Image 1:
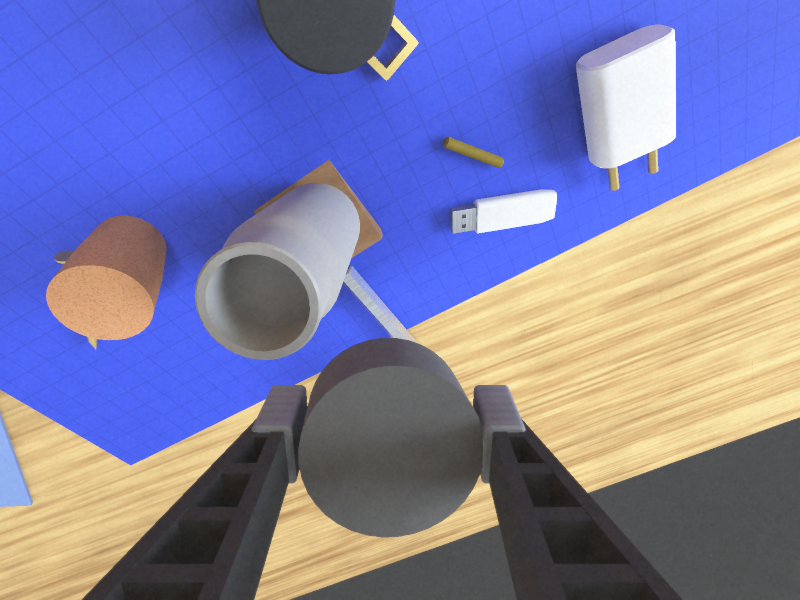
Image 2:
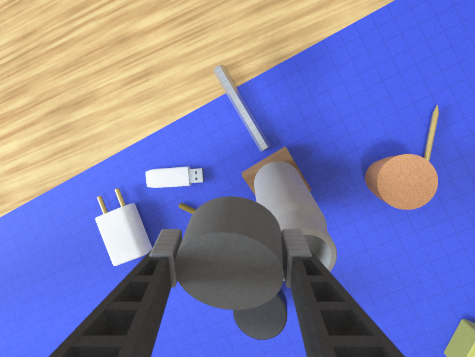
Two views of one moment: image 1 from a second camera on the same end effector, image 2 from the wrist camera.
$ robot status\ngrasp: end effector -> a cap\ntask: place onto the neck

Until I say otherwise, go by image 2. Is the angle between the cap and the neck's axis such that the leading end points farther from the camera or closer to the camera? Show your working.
Leading end at (234, 234)
20 mm back along its center line: (228, 274)
If it were straight, that would be at (233, 266)
The difference has a component of 7.0 px farther from the camera
At about 2.45 px/mm, that's 7.0 / 2.45 = 2.9 mm
Its back end leans asin(2.9 / 20) = 8° that way, so its leading end points closer to the camera
Answer: closer

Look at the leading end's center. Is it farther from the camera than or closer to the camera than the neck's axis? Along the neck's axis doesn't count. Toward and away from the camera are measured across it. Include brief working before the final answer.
Image 2: leading end at (234, 234), neck at (303, 258)
Image 1: leading end at (386, 412), neck at (257, 304)
Let g be the gap along the axis, d the offset away from image 2's camera, and s the offset to the right in image 2
s ≈ -27.8 mm
In image 2 it looks -16.4 mm out along the axis: 0.62 g + 0.78 d + 0.12 s = -16.4
In image 1 it looks 3.4 mm out along the axis: 0.45 g - 0.56 d + 0.69 s = 3.4
Solving: g = 14.7 mm, d = -28.5 mm
Answer: closer
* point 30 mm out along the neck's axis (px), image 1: (215, 360)
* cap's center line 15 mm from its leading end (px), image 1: (391, 441)
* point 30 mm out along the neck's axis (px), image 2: (320, 307)
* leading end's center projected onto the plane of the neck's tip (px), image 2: (234, 217)
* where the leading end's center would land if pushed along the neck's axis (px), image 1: (388, 381)

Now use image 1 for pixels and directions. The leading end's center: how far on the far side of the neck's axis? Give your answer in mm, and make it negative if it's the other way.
9.9

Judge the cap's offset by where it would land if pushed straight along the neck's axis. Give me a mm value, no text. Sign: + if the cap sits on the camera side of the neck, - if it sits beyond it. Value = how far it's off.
-9.9
